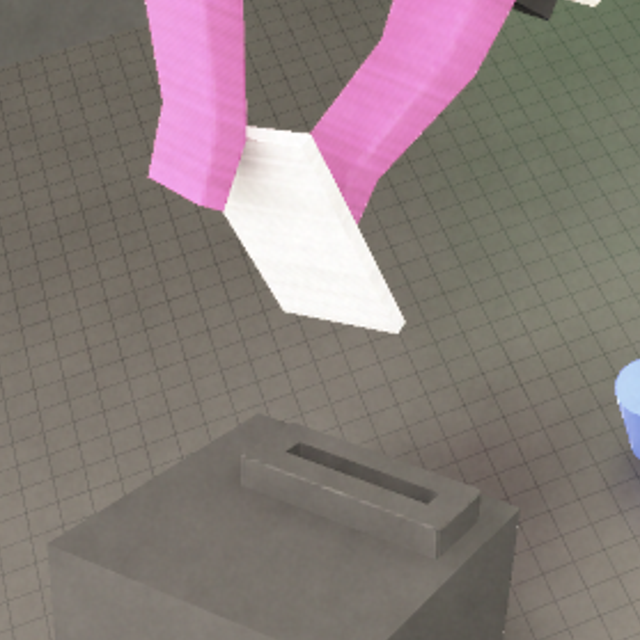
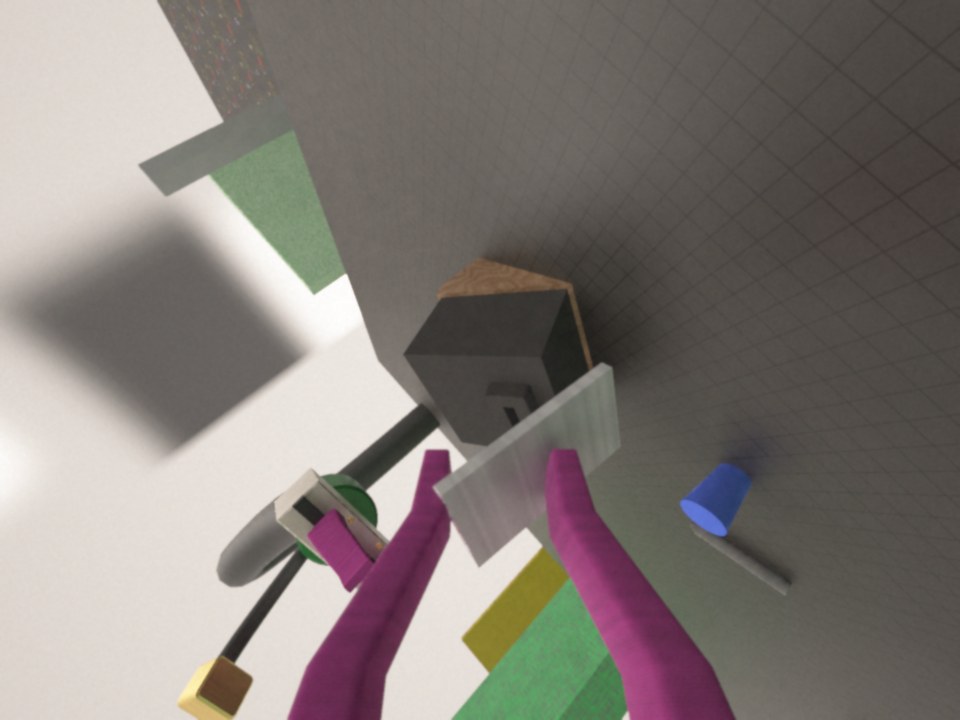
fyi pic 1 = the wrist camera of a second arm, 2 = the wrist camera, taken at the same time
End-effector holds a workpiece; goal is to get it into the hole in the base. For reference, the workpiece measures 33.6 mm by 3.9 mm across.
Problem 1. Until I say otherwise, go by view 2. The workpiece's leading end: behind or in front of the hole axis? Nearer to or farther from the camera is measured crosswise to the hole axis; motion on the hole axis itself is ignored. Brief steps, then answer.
View 2: tip at [612, 407], hole at [520, 432]
View 1: tip at [343, 316], hole at [362, 472]
Let g be the gap along the axis, d the offset away from view 2's camera, and s the offset to the right in view 2
s ≈ 28.4 mm
In view 2 it looks -17.7 mm out along the axis: 0.87 g + 0.49 d - 0.04 s = -17.7
In view 1 it looks 38.0 mm out along the axis: 0.85 g - 0.43 d + 0.31 s = 38.0
Solving: g = 9.1 mm, d = -49.9 mm
Answer: In front

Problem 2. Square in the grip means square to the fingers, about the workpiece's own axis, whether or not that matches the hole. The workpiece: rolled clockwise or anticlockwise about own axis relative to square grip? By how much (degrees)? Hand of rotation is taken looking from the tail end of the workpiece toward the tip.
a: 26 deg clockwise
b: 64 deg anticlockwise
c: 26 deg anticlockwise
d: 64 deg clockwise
c

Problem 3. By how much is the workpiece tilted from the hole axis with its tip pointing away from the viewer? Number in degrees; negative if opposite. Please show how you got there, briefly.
If it were straight, the workpiece would be seen about 54° from end-on
It's seen about 59° from end-on
Its tail end leans 59 - 54 = 5° away from the viewer, so its tip points toward the viewer
Answer: -5

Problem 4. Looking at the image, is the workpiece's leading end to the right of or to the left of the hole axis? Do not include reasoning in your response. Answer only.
Right

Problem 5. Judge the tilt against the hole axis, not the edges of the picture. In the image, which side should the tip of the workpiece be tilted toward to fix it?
Left

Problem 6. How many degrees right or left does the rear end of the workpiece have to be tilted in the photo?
31° right.
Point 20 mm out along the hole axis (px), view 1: [366, 389]
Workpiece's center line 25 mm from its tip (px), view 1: [304, 245]
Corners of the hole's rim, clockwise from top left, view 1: [285, 451], [299, 441], [440, 493], [427, 504]
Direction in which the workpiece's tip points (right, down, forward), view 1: [0.19, 0.58, 0.79]
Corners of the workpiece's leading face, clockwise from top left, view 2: [601, 362], [612, 367], [620, 446], [611, 440]
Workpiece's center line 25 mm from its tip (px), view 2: [553, 454]
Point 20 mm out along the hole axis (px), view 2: [505, 472]
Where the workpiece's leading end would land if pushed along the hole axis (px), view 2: [616, 384]
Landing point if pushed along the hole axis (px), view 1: [342, 350]
